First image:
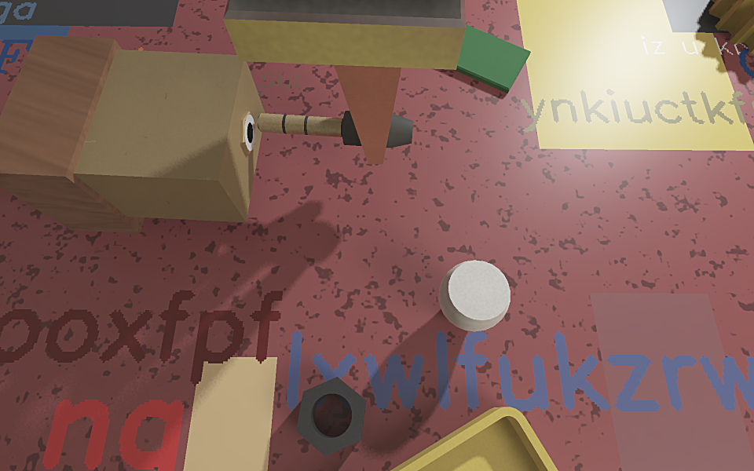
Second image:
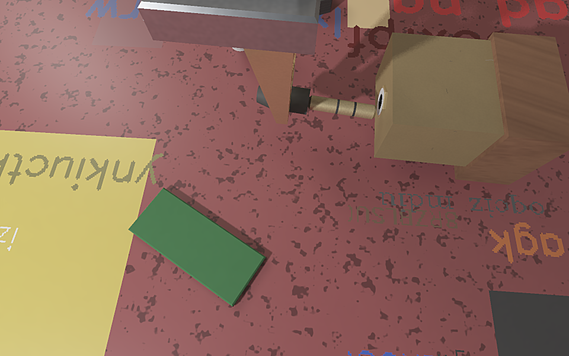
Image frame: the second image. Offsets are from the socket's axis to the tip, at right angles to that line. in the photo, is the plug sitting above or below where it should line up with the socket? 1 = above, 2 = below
2

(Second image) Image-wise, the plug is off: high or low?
Low

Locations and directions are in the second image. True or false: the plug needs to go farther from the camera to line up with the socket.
True

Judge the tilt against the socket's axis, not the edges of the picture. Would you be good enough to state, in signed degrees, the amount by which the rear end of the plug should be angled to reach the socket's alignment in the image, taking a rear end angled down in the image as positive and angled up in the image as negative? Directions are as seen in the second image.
+4°

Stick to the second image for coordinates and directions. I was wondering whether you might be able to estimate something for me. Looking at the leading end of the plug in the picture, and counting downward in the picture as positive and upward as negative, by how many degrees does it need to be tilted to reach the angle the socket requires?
-4°

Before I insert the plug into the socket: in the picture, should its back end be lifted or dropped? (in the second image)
Dropped
